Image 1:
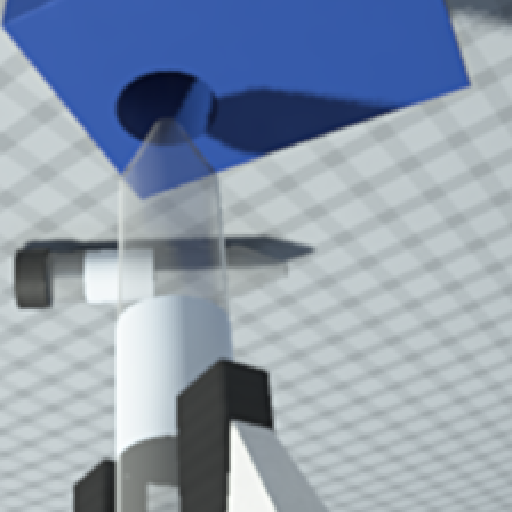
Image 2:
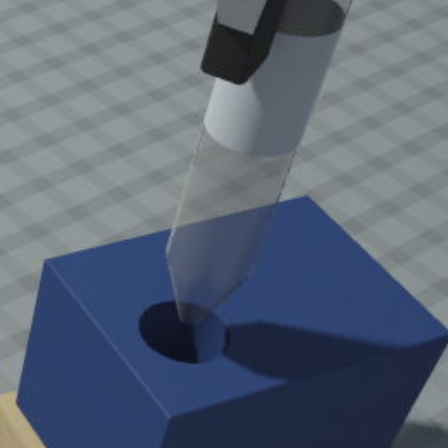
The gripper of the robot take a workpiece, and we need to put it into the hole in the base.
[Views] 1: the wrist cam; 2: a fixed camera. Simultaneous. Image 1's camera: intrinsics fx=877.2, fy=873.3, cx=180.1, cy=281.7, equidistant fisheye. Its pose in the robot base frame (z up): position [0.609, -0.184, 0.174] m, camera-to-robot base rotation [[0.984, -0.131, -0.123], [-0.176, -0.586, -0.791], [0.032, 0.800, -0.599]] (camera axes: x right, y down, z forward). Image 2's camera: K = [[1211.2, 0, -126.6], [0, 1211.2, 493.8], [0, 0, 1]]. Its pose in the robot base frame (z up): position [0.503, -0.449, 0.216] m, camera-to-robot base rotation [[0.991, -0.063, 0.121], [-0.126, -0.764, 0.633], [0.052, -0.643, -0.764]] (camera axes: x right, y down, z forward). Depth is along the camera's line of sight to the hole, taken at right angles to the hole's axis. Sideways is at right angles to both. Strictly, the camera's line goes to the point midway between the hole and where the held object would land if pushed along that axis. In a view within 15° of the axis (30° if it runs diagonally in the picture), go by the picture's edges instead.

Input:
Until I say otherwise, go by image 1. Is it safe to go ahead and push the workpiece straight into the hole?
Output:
Yes. It's lined up and straight, so guide it straight in.
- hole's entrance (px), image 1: (166, 109)
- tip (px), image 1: (167, 126)
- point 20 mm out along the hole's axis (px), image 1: (169, 194)
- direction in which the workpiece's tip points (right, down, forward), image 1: [-0.03, -0.80, 0.60]
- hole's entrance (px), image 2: (184, 331)
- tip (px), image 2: (189, 318)
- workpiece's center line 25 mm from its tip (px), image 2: (225, 210)
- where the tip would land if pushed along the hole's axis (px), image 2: (184, 333)
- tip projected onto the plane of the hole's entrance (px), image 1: (166, 111)
